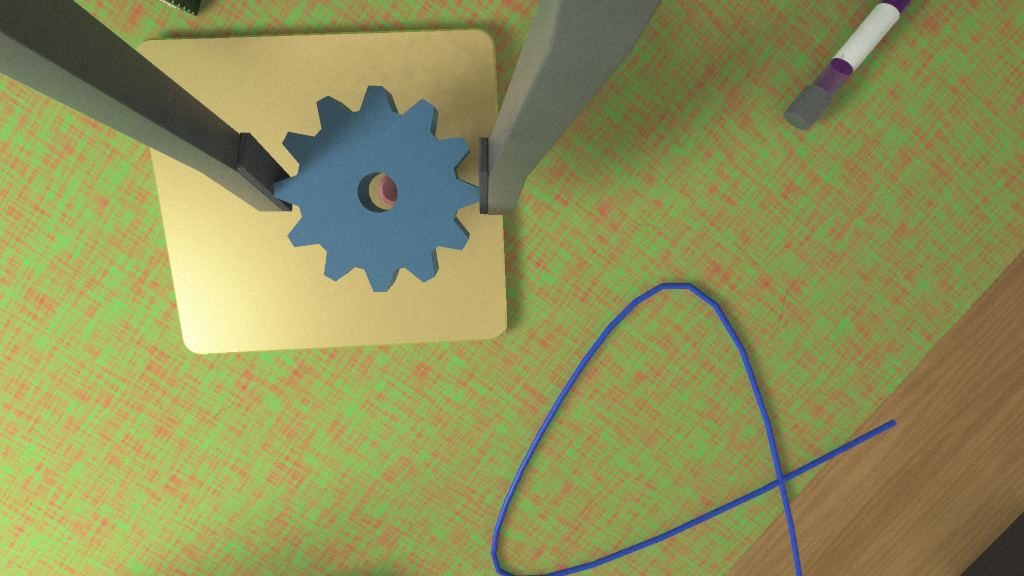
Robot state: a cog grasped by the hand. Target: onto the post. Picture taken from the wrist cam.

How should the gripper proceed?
It's lined up and straight, so push it straight on.
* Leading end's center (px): (387, 191)
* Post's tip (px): (393, 189)
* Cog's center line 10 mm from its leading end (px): (380, 192)
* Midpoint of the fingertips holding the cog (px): (387, 197)
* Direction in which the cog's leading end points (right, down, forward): [-0.05, -0.20, 0.98]
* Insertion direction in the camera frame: [-0.04, -0.20, 0.98]
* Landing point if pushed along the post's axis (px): (393, 190)
